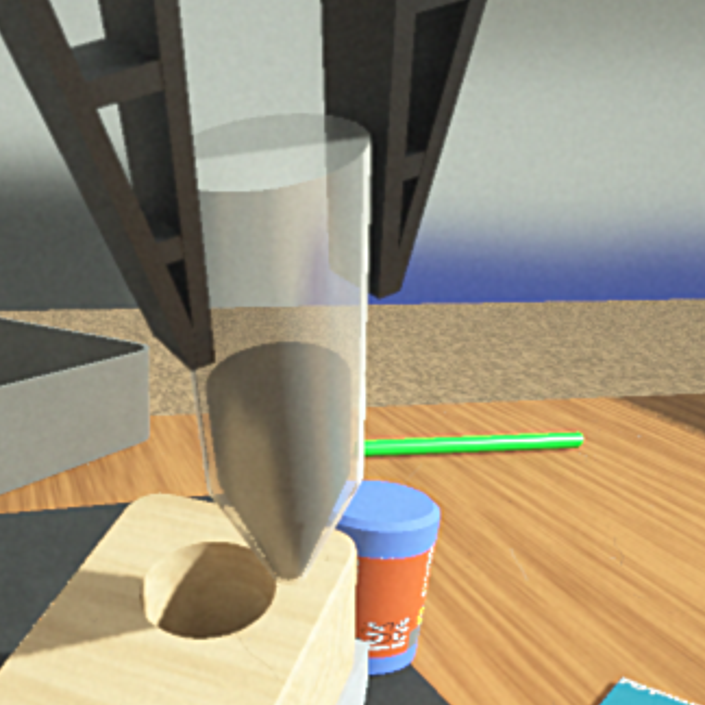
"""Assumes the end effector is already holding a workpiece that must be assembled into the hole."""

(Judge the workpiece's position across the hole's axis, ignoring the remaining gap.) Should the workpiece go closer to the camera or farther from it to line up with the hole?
Farther

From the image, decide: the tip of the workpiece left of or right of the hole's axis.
right

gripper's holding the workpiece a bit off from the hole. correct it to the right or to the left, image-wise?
to the left
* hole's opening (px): (207,587)
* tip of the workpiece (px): (289,572)
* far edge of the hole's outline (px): (204,542)
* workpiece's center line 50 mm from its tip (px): (275,352)
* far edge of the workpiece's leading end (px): (287,561)
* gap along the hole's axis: 8 mm
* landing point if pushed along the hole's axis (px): (291,598)
